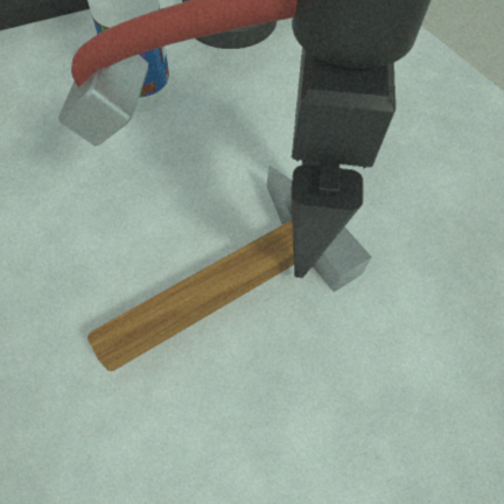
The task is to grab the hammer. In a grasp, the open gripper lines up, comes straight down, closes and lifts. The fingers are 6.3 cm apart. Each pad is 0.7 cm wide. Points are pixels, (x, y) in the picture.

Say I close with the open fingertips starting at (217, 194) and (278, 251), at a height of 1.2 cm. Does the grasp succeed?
No.
